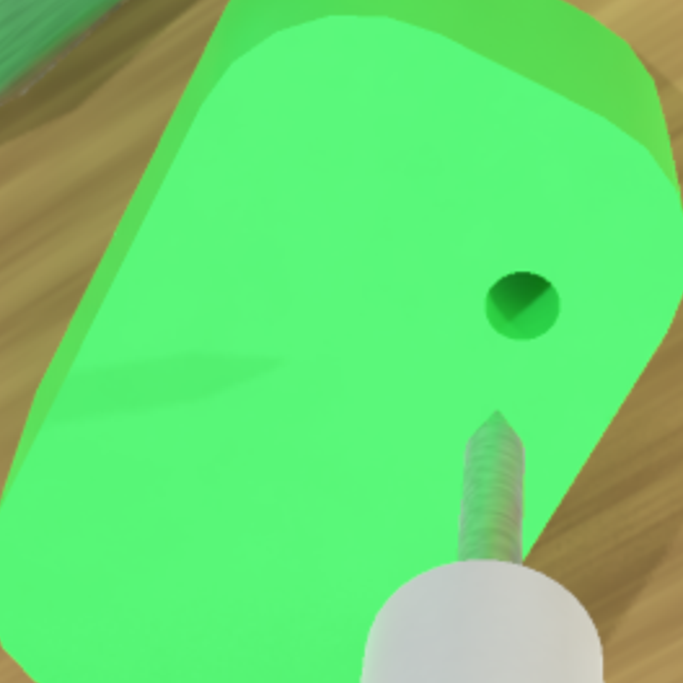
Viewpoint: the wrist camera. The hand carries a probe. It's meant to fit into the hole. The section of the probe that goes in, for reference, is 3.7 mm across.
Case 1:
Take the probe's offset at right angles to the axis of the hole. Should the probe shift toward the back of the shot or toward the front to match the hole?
Toward the front
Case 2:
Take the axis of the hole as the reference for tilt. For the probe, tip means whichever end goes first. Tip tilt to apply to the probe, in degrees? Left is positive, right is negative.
+2°
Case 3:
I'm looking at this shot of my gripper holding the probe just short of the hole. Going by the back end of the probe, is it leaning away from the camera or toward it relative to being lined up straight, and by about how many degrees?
Toward the camera, 2°
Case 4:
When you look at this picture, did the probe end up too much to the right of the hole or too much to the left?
left
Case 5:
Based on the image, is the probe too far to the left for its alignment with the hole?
Yes
